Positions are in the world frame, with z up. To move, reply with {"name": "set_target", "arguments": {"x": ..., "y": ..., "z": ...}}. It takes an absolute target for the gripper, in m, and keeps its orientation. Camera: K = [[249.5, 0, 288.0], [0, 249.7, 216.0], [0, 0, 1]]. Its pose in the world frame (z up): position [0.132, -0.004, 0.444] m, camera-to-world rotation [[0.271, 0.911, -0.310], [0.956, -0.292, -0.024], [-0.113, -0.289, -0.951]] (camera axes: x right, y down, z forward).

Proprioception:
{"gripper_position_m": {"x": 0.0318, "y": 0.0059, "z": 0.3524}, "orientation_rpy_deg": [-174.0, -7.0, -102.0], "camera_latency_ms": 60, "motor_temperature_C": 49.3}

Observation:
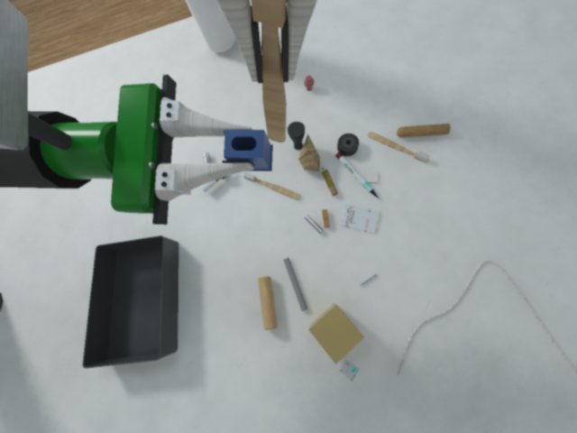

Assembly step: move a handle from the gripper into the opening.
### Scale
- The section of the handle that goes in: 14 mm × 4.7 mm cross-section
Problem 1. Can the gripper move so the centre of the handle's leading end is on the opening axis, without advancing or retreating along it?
{"name": "set_target", "arguments": {"x": 0.0222, "y": -0.0201, "z": 0.3536}}
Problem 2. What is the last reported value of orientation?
[-174.0, -7.0, -102.0]
